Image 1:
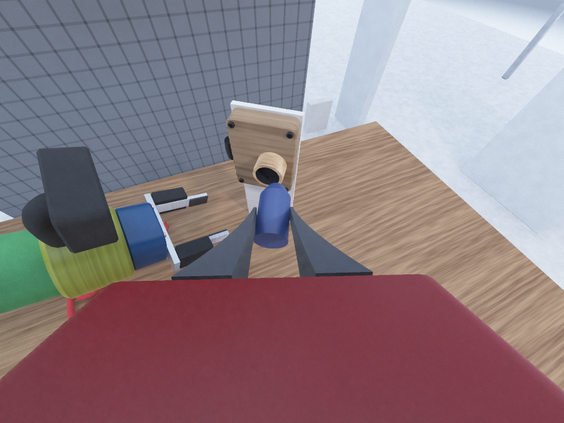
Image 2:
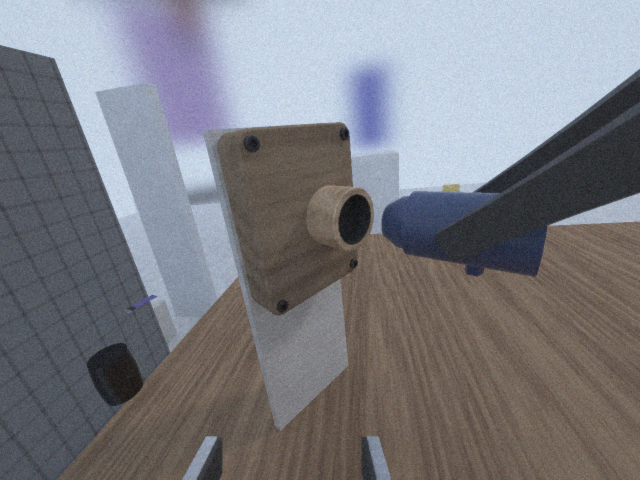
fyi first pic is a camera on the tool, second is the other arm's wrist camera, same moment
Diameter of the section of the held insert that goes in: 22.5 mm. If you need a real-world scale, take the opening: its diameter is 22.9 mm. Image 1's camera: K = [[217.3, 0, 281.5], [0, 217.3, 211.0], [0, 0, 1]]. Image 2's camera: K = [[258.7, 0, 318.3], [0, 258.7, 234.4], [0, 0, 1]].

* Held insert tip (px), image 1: [276, 188]
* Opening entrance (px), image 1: [267, 176]
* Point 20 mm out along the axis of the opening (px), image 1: [261, 193]
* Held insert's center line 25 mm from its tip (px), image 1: [273, 211]
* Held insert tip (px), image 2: [388, 220]
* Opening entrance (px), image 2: [355, 219]
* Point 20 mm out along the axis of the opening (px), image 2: [395, 226]
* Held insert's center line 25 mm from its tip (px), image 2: [449, 226]
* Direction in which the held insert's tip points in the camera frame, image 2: [-0.79, -0.13, 0.60]
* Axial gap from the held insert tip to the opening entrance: 9.7 mm
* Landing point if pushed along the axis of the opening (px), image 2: [370, 217]
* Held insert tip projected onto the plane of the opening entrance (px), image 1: [278, 180]
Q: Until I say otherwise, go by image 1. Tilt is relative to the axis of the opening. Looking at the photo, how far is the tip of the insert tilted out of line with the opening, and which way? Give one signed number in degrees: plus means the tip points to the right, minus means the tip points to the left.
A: -9°
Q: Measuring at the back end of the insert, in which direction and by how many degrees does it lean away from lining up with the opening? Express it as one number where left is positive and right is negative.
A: -9°
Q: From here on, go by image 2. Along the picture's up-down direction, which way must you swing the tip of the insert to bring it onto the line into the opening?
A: Upward
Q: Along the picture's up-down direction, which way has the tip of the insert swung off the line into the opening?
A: Downward
